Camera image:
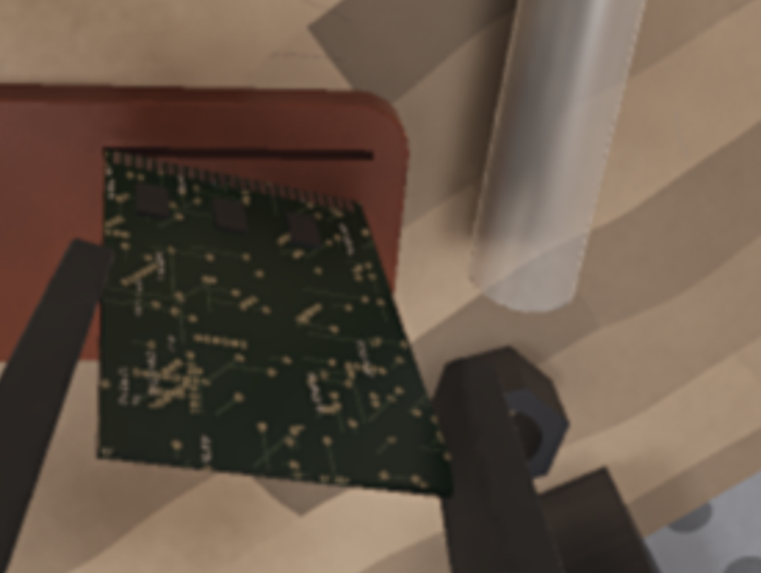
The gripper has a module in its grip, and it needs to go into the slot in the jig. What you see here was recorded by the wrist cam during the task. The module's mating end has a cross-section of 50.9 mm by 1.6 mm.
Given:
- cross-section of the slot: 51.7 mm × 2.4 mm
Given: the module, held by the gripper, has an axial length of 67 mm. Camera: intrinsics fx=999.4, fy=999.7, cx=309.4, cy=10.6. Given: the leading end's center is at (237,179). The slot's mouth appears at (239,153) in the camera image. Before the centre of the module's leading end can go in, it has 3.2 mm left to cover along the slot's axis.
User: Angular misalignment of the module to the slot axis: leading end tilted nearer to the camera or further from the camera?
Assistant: Nearer

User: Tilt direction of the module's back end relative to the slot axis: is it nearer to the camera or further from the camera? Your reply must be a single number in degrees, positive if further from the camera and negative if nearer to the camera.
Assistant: 5

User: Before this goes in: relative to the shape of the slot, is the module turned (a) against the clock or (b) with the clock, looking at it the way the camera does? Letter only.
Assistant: b

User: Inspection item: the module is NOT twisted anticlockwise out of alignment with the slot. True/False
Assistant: True

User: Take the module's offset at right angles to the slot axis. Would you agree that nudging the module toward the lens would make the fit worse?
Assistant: No

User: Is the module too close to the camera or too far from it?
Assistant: Too far

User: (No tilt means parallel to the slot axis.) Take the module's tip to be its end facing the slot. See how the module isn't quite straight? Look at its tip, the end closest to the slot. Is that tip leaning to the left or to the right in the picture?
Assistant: Left
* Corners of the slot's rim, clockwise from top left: (102,146), (373,150), (372,161), (102,157)
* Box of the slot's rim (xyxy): [102, 146, 373, 161]
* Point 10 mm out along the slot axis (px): (239,181)
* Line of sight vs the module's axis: 36°
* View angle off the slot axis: 30°
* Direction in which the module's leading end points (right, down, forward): [-0.17, -0.44, 0.88]
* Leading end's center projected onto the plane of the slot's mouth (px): (237,170)
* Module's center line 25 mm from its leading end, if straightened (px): (237,257)
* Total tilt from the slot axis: 7°
